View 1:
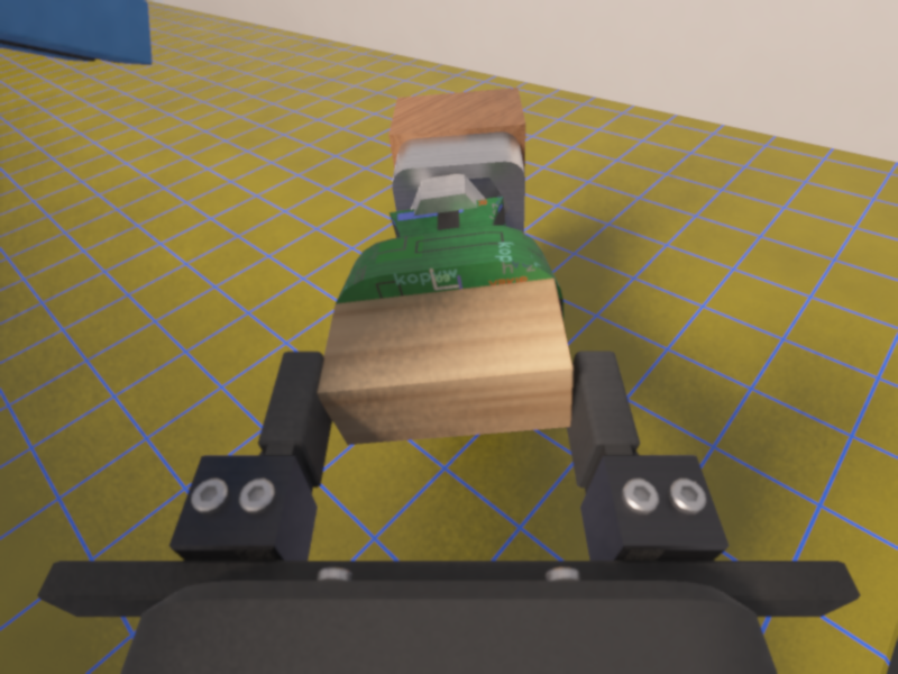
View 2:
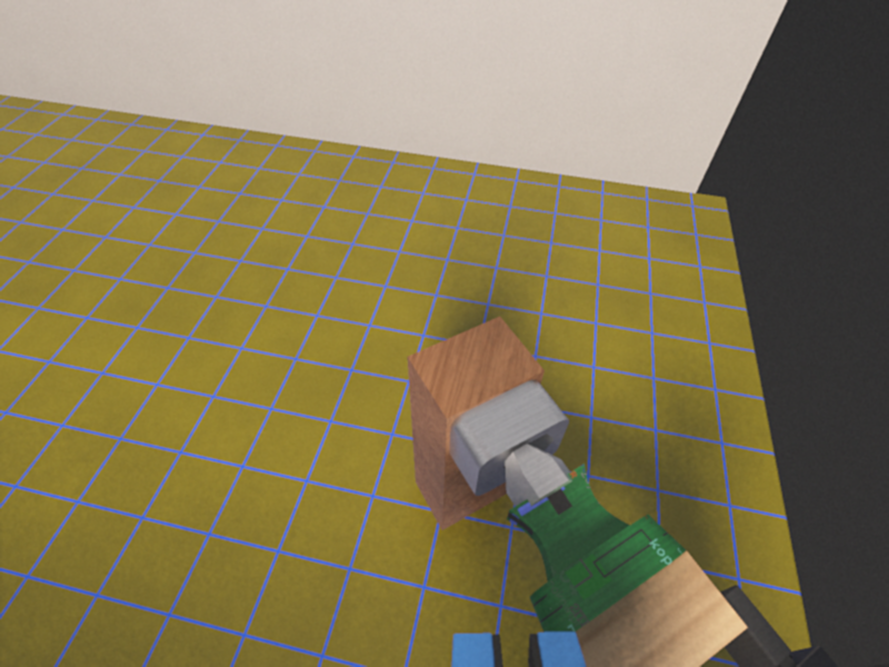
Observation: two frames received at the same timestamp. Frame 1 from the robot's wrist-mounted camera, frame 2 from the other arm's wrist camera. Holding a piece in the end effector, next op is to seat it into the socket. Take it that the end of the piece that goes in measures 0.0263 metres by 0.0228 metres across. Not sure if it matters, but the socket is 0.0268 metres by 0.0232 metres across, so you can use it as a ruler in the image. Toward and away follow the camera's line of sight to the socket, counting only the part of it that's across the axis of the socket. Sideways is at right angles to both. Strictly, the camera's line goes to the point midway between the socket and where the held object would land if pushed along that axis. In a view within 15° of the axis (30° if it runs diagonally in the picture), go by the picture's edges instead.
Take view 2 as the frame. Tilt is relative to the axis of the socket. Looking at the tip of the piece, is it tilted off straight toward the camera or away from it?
Toward

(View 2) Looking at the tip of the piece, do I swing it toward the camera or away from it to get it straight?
Away

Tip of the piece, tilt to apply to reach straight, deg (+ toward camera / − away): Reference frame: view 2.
-3°

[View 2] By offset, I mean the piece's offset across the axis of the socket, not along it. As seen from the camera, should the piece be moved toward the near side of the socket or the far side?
far

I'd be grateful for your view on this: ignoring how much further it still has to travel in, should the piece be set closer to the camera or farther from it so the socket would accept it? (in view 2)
farther

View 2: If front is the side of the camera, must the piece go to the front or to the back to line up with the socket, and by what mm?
To the back, 10 mm.

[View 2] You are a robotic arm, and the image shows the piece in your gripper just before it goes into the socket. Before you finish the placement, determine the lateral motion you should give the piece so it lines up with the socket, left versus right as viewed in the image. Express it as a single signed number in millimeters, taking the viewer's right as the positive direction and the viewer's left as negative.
+4 mm

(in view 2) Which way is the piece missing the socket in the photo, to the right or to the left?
It's missing it to the left.

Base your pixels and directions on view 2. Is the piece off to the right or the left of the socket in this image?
The left
